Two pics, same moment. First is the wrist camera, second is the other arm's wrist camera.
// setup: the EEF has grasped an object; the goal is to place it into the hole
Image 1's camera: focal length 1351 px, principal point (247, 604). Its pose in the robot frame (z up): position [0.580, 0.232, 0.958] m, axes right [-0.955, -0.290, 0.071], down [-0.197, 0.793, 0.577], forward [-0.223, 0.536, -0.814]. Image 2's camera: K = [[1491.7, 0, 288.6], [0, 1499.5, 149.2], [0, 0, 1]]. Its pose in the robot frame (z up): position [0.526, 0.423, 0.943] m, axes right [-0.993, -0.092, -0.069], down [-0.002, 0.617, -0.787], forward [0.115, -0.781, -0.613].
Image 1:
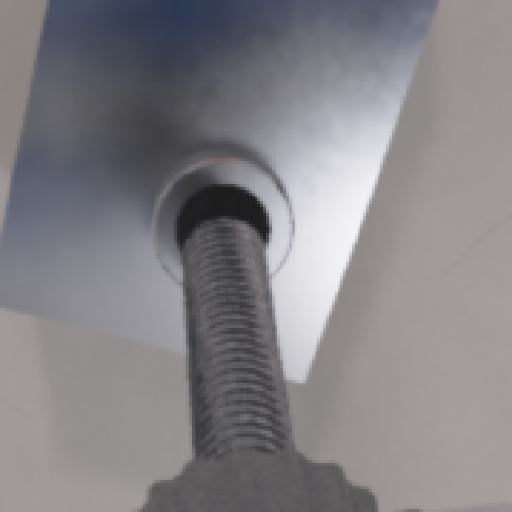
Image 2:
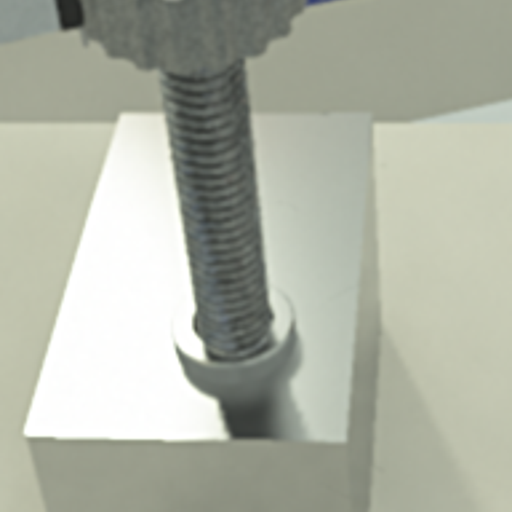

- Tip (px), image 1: (223, 254)
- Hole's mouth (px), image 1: (223, 231)
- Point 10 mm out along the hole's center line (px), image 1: (228, 263)
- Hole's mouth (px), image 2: (232, 319)
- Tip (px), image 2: (235, 329)
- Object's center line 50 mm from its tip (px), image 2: (197, 36)
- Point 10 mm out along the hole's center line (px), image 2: (224, 263)
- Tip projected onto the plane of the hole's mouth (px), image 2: (235, 332)
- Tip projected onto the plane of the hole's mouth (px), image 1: (223, 252)
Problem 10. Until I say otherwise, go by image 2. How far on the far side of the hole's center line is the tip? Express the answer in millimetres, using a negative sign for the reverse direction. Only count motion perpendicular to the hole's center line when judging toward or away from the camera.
-3
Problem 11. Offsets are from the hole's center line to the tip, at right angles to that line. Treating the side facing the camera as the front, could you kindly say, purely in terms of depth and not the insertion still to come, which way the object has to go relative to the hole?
Toward the back
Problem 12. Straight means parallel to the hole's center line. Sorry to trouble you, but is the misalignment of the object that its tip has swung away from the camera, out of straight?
Yes
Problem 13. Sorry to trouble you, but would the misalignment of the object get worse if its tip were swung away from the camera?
Yes
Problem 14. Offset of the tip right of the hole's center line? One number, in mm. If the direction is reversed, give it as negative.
0
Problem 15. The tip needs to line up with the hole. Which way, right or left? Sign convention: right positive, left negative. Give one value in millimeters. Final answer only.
0
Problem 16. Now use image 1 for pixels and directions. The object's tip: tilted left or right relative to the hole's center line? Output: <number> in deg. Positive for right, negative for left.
1
